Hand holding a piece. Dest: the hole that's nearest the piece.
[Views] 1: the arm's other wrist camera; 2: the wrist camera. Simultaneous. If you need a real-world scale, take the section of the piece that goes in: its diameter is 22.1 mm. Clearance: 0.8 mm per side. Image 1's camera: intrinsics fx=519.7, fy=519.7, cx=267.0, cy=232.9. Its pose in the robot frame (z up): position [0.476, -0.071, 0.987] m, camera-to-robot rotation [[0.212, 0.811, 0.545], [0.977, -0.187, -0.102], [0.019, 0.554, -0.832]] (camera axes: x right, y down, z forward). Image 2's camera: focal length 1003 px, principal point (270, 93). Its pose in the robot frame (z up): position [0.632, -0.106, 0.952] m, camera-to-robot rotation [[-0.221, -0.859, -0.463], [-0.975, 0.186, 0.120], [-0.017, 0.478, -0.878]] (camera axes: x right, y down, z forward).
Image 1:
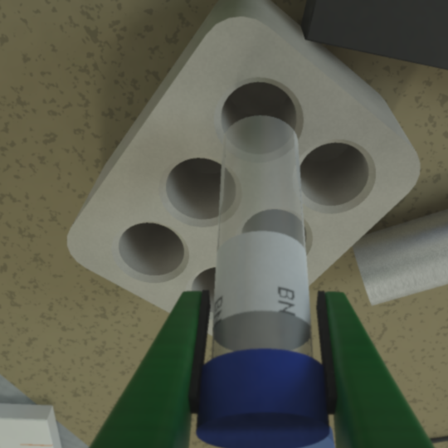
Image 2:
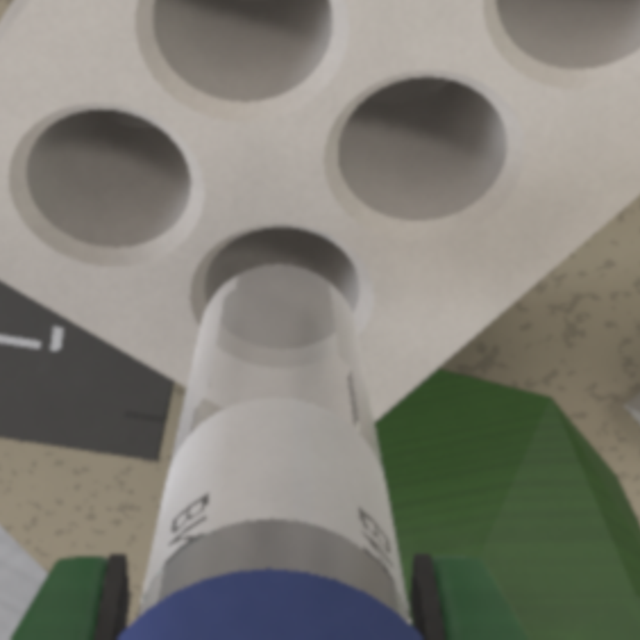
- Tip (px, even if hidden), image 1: (260, 142)
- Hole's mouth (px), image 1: (258, 121)
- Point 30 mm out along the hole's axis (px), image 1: (259, 164)
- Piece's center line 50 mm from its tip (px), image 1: (261, 289)
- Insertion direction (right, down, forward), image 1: [-0.02, -0.55, 0.83]
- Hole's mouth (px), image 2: (281, 298)
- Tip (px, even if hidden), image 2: (278, 338)
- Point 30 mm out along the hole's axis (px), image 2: (280, 457)
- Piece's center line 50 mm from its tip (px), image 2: (274, 557)
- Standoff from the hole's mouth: 11 mm
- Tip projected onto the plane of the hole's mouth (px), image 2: (279, 287)
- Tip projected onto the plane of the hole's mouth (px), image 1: (260, 128)

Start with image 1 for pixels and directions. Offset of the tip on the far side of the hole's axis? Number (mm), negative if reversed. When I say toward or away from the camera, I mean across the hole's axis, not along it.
2

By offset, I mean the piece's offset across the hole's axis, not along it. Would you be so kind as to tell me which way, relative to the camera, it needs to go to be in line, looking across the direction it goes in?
Toward the camera

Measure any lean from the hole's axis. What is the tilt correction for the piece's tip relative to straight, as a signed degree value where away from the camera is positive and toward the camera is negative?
+19°

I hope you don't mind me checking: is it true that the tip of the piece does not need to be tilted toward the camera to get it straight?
Yes

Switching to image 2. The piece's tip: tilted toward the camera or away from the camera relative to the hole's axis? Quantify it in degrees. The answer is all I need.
Away, 19°

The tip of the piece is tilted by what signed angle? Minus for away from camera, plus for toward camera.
-19°
